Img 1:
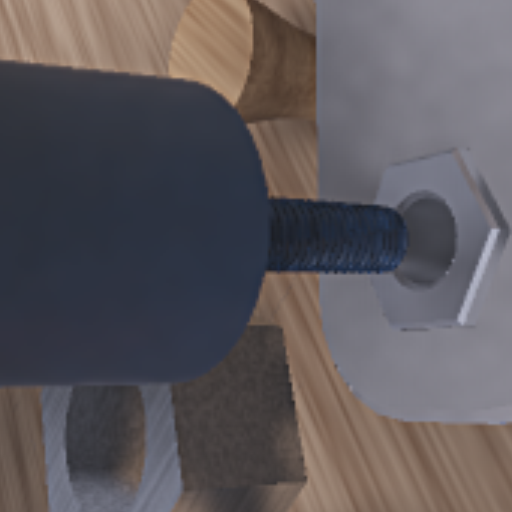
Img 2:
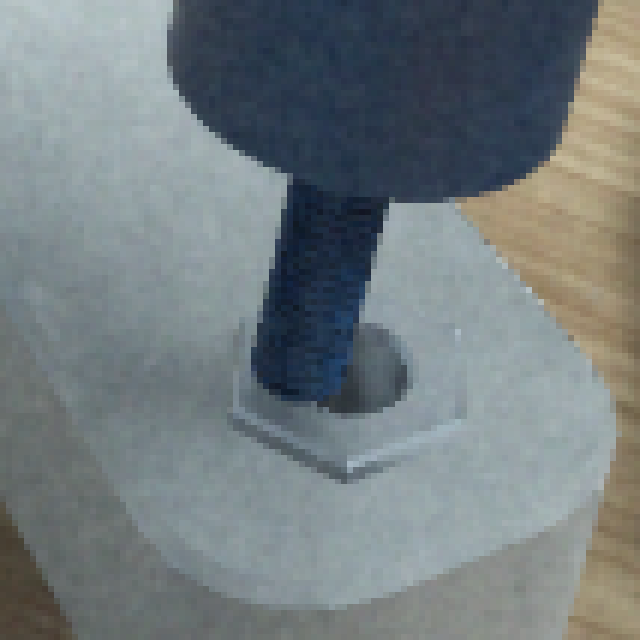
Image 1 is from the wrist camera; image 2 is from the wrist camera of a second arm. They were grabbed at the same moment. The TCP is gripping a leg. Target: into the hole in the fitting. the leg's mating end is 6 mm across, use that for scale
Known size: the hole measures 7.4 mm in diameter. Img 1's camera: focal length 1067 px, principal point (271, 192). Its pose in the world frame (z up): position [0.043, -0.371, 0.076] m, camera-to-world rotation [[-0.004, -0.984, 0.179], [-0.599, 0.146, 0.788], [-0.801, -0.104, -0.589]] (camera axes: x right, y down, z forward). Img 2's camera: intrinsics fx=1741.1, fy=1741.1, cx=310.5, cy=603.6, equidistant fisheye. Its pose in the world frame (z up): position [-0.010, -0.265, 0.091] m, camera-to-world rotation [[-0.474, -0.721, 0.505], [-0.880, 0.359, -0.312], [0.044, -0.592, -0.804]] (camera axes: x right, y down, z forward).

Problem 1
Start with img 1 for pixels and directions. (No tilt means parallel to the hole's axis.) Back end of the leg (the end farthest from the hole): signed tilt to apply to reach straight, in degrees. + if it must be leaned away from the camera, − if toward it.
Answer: 7°

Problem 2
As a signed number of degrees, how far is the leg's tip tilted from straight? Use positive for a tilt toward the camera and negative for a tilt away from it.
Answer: -7°

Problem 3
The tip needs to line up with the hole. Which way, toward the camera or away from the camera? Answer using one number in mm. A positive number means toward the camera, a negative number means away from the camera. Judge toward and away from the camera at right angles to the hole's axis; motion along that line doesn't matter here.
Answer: 3.6

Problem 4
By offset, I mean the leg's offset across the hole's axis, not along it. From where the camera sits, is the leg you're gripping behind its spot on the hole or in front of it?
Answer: Behind

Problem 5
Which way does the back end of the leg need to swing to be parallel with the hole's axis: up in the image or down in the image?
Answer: up

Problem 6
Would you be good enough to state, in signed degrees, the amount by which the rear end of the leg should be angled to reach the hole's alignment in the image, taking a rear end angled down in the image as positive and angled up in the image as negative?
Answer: -2°
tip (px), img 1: (383, 239)
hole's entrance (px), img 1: (420, 240)
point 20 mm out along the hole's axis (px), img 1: (222, 219)
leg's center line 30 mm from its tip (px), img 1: (89, 226)
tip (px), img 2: (296, 370)
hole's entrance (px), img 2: (349, 366)
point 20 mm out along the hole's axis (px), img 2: (371, 115)
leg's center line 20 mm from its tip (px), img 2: (357, 120)
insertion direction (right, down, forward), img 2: [-0.04, 0.59, 0.80]
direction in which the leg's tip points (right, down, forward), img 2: [-0.17, 0.58, 0.79]
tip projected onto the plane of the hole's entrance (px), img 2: (295, 379)
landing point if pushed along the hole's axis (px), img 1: (390, 240)

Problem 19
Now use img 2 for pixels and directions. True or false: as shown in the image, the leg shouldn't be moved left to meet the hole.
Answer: True

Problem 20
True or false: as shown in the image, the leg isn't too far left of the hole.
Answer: False
